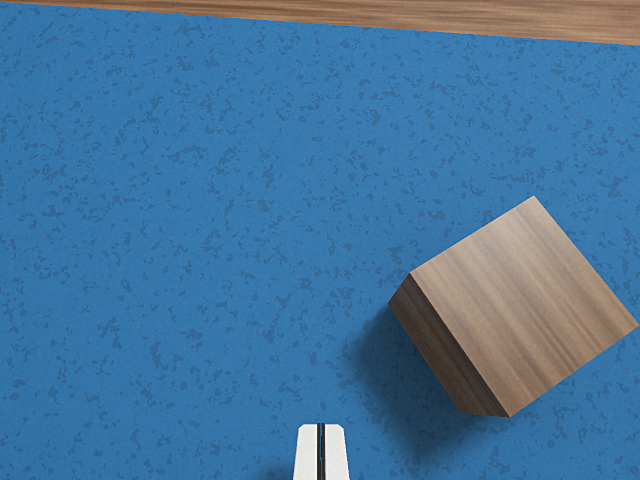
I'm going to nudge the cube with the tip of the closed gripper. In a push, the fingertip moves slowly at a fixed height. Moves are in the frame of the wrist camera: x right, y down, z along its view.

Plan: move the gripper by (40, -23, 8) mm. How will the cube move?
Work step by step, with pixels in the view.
The push goes from (320, 431) to (463, 336).
In the view, it goes mostly right.
The center of mass is at (494, 312). Projected to the push's height, it's at (505, 307).
The push's line passes through the center of mass.
Pushing right, through the center of mass, slides it with almost no turn.
Answer: It slides along with almost no turn.
